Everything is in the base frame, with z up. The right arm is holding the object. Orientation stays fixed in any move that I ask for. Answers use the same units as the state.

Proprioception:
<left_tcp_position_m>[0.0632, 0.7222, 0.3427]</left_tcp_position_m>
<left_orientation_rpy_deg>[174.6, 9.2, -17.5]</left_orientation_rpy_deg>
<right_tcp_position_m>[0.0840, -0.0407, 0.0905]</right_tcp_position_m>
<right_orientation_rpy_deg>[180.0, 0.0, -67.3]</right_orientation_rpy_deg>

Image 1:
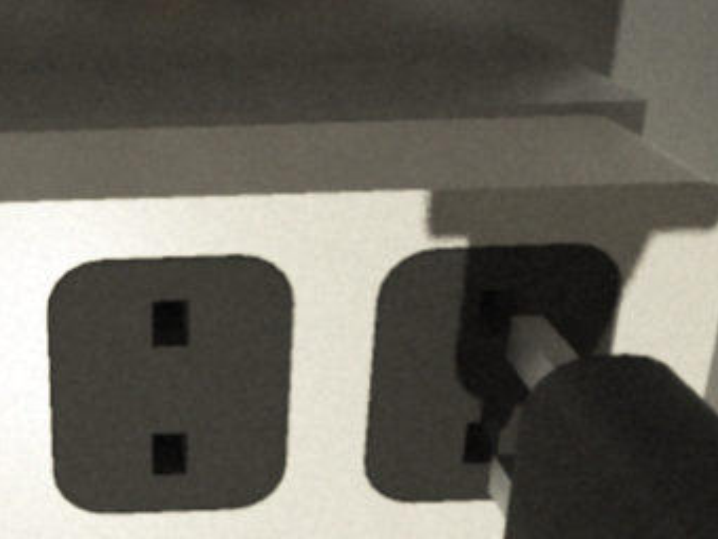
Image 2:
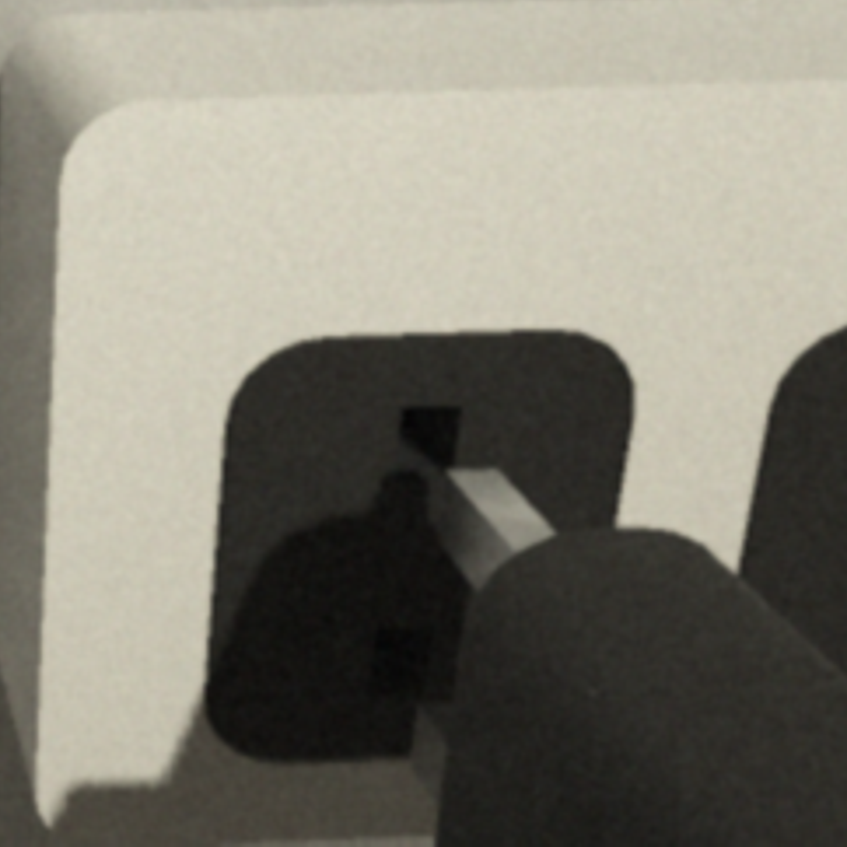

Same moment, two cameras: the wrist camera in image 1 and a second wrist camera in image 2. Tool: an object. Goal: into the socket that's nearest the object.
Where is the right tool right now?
[0.0840, -0.0407, 0.0905]

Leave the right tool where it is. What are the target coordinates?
[0.0840, -0.0407, 0.0905]
